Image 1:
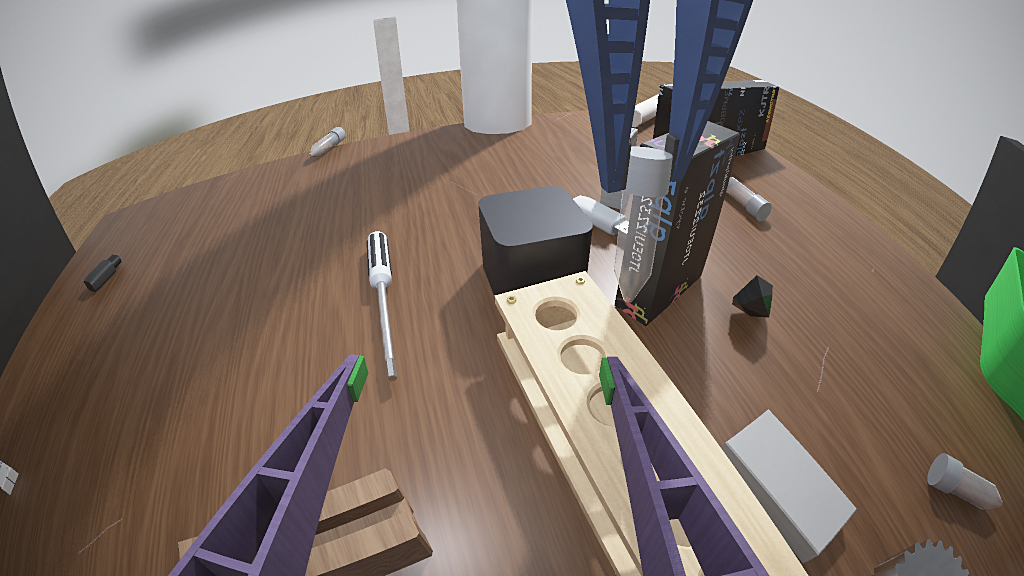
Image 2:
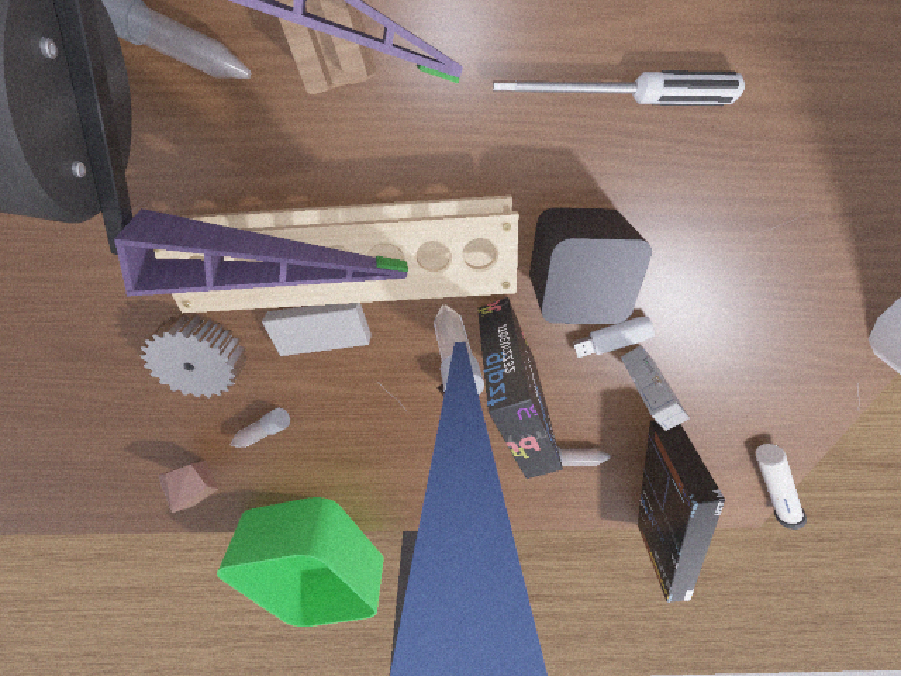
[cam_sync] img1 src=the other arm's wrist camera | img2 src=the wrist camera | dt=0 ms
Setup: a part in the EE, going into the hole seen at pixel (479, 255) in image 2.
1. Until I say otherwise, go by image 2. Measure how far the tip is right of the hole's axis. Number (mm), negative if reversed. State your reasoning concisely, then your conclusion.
Tip at (444, 307), hole at (479, 255)
Gap along the axis ≈ 16.4 mm
Pushed straight in, it lands at (444, 290)
Its miss has a component of 36.5 px left
Scale that way ≈ 1.96 px/mm
Offset = 36.5 / 1.96 = 18.6 mm
=> -18.6
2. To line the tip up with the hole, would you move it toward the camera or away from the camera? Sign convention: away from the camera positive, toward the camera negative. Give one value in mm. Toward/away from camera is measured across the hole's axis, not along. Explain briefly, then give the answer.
Image 2: tip at (444, 307), hole at (479, 255)
Image 1: tip at (628, 300), hole at (556, 312)
Let g be the gap along the axis, d the offset away from image 2's camera, and s the offset to the right in image 2
s ≈ -18.6 mm
In image 2 it looks 22.6 mm out along the axis: 0.44 g + 0.89 d + 0.09 s = 22.6
In image 1 it looks 6.4 mm out along the axis: 0.71 g + 0.33 d + 0.62 s = 6.4
Solving: g = 16.3 mm, d = 19.2 mm
=> -19.2
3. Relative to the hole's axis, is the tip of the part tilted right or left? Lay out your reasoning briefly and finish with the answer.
Tip at (444, 307)
20 mm back along its center line: (450, 333)
If it were straight, that would be at (443, 331)
The difference has a component of 6.8 px right
At about 2.2 px/mm, that's 6.8 / 2.2 = 3.1 mm
Its rear end leans asin(3.1 / 20) = 9° that way, so its tip points left
=> Left
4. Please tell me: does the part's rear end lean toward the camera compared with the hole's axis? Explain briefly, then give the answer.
If it were straight, the part would be seen about 33° from end-on
It's seen about 37° from end-on
Its rear end leans 37 - 33 = 4° away from the camera, so its tip points toward the camera
=> No
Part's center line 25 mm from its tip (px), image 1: (637, 236)
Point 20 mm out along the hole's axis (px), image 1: (559, 274)
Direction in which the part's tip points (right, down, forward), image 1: [0.01, 0.86, 0.52]
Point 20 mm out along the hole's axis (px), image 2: (482, 274)
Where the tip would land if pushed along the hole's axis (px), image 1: (621, 331)
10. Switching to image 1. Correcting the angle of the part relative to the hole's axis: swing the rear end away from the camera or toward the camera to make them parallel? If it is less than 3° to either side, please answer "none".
Toward
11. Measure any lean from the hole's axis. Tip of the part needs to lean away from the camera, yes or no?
Yes
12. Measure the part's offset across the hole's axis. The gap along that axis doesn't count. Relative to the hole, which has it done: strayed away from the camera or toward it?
toward
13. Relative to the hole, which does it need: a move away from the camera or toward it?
away
